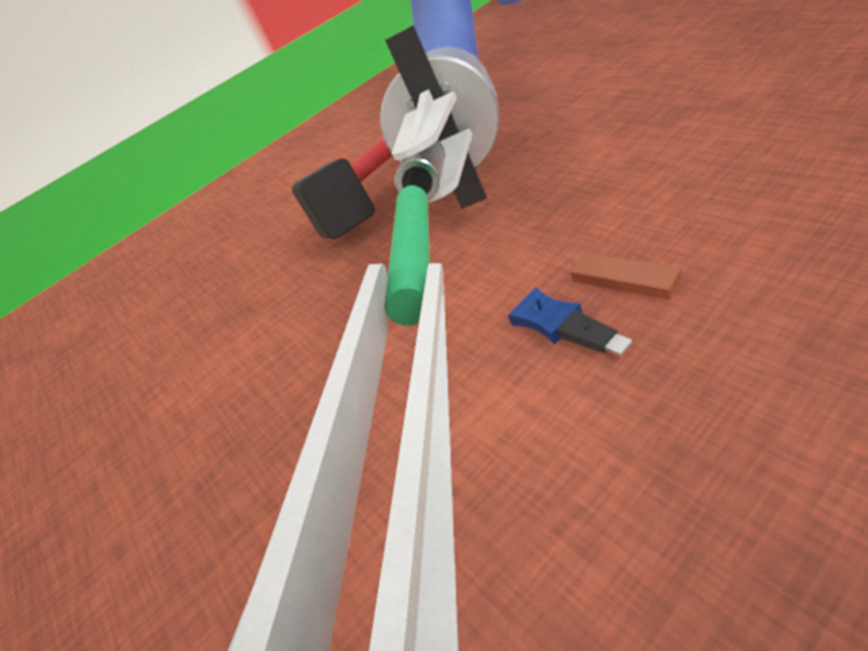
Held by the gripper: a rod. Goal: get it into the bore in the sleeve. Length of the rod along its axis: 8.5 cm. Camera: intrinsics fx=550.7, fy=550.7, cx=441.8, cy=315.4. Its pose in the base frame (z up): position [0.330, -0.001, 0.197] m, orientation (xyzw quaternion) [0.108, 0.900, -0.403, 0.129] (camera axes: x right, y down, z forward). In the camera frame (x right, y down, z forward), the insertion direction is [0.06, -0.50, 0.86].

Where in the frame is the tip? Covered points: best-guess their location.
x=412, y=200
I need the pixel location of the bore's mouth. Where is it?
x=417, y=182
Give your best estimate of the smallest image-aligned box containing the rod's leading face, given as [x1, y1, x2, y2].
[398, 186, 426, 213]
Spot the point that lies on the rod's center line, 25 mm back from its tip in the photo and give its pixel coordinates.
x=411, y=223
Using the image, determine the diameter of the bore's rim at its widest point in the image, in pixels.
32
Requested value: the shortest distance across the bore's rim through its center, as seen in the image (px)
31
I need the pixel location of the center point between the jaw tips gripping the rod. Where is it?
x=410, y=282
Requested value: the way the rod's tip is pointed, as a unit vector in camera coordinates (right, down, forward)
[-0.03, -0.50, 0.87]
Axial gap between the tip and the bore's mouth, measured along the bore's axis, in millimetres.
19.5 mm
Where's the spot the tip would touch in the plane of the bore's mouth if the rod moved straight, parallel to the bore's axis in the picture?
x=417, y=185
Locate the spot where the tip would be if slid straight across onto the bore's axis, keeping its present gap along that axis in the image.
x=412, y=196
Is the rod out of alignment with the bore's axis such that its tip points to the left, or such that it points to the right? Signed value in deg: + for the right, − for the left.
-5
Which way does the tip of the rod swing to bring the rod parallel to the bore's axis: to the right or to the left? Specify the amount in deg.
5 degrees right
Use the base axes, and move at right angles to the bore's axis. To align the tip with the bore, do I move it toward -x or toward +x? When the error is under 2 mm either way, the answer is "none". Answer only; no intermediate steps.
none
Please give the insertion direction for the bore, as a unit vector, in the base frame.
[-0.08, -0.97, -0.22]
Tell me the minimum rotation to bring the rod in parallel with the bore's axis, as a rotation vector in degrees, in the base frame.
[2, 1, -5]
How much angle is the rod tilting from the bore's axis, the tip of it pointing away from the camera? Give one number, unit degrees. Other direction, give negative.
2
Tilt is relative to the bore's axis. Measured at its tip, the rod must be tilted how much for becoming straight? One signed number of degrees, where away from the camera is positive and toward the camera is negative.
-2°
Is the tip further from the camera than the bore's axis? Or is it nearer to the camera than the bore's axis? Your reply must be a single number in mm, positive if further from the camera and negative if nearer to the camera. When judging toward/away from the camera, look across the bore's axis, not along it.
1.4
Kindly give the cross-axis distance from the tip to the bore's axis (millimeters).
1.5
